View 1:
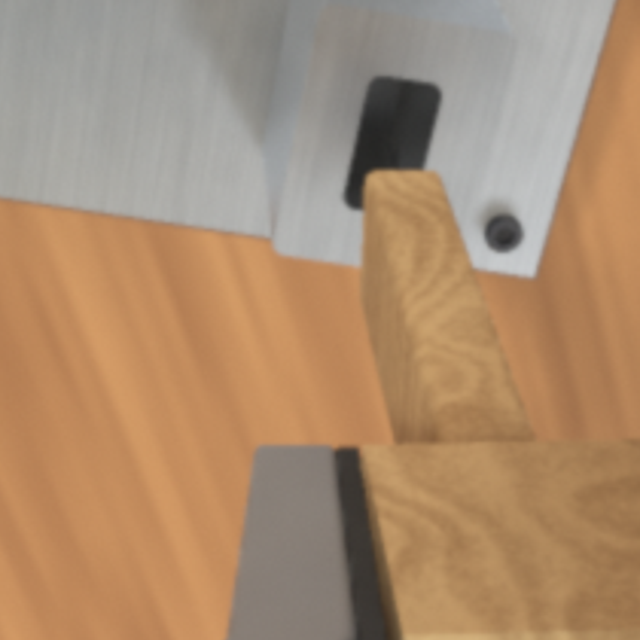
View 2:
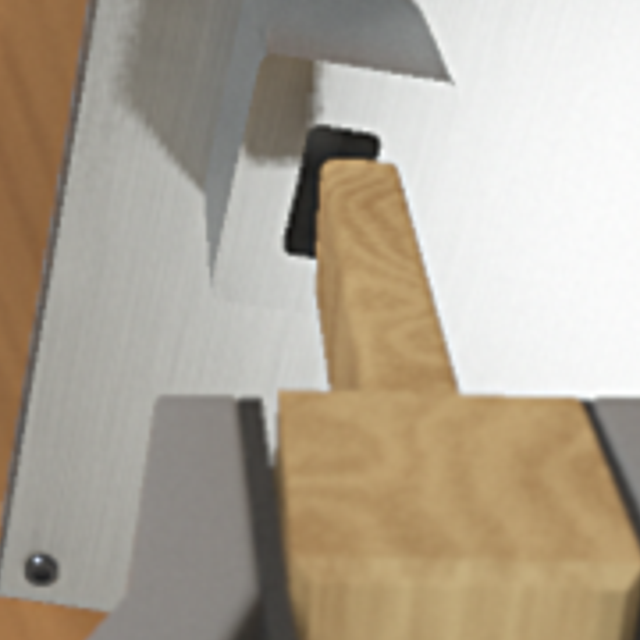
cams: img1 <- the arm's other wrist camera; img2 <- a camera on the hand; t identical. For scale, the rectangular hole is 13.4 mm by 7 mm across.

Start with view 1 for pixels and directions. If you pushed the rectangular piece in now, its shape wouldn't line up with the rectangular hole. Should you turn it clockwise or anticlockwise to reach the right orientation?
Turn it clockwise.
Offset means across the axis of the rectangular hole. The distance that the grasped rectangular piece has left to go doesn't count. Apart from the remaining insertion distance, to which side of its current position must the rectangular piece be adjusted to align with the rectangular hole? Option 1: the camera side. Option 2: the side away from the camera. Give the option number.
1
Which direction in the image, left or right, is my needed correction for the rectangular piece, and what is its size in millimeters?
Right, 1.5 mm
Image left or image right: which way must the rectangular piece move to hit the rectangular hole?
Image right
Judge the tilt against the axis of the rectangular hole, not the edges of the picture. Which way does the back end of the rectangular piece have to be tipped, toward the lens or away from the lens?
Toward the lens
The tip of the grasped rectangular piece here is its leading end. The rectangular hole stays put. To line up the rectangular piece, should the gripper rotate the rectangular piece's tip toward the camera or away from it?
Rotate the tip 2° away from the camera.
